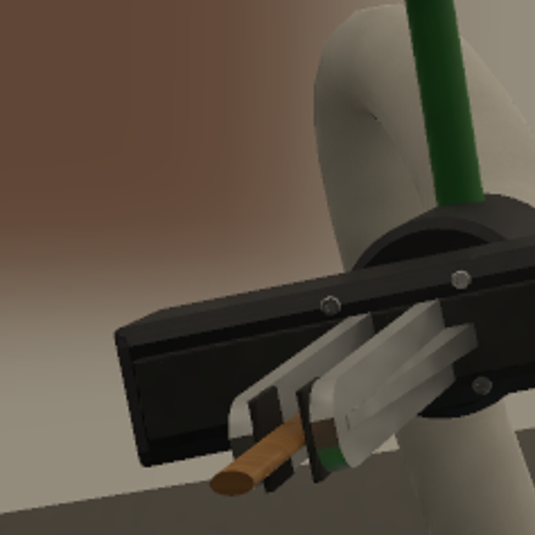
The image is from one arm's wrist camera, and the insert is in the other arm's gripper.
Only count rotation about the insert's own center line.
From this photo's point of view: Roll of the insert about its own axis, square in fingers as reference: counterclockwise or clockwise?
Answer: clockwise
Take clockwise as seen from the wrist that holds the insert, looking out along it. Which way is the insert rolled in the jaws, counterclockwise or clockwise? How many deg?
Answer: 11 degrees counterclockwise
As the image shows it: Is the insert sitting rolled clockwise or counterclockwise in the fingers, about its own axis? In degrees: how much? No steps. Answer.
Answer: 11 degrees clockwise
